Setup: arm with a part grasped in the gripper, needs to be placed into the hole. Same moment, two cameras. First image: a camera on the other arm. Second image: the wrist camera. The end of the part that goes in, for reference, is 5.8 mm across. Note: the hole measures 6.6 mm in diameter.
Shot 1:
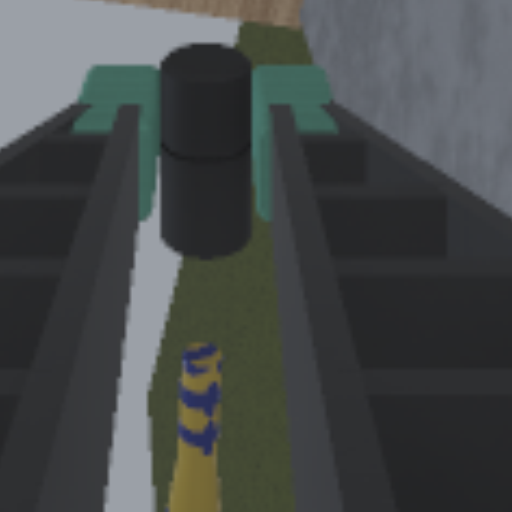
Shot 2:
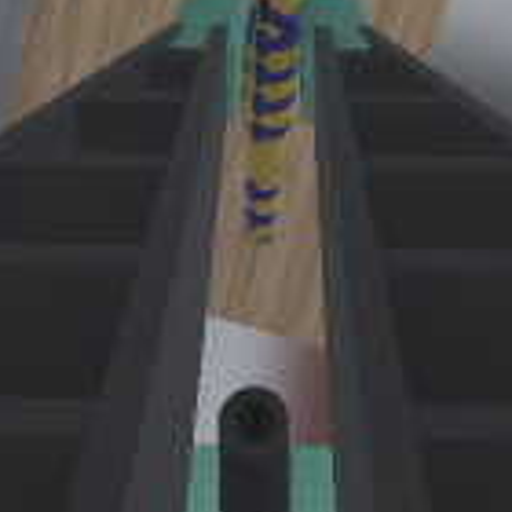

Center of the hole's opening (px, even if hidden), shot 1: (206, 236)
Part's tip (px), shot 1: (202, 354)
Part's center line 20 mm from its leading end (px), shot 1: (195, 484)
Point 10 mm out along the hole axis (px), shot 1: (206, 308)
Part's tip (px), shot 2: (259, 228)
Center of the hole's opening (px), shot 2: (253, 420)
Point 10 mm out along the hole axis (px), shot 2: (253, 380)
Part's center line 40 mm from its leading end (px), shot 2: (272, 39)
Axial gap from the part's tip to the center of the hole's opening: 26.0 mm
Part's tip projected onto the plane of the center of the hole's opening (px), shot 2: (260, 335)
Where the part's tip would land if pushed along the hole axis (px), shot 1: (202, 181)
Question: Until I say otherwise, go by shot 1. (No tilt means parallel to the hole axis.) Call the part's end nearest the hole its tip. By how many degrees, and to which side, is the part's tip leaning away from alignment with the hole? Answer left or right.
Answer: 2.9 degrees, right
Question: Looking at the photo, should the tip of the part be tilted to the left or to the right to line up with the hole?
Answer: To the left.
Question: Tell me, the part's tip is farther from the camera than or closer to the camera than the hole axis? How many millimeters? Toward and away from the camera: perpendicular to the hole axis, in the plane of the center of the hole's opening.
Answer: Farther, 14.5 mm
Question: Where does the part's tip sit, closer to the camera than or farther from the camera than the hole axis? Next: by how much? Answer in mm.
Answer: Farther, 14.5 mm
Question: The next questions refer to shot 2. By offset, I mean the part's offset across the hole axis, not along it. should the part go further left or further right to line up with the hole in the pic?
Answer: further left
